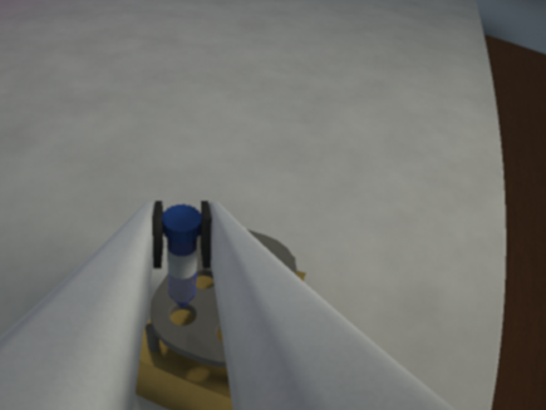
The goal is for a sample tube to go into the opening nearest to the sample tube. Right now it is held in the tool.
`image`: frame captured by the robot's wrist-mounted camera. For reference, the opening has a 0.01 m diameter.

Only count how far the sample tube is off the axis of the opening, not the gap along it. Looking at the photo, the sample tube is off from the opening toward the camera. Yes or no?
Yes

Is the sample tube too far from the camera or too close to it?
Too close to the camera, by 2 mm.

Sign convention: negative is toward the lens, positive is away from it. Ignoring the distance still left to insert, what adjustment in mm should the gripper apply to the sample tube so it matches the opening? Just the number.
2
